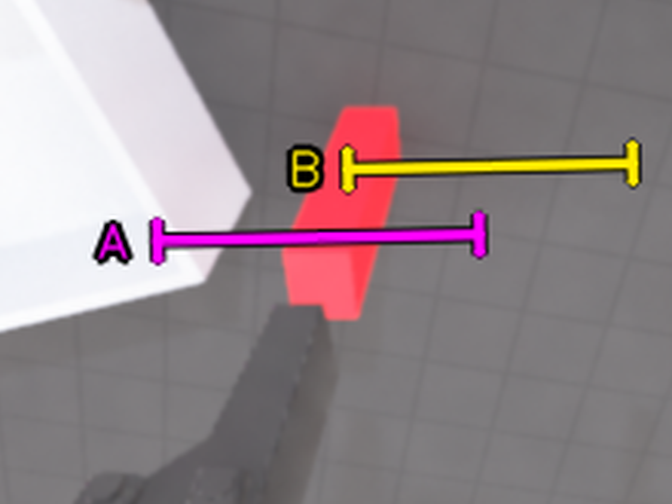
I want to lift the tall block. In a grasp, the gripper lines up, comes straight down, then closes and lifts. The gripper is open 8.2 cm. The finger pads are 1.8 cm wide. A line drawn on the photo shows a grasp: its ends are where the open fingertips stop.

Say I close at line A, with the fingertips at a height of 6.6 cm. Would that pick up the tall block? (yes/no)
yes
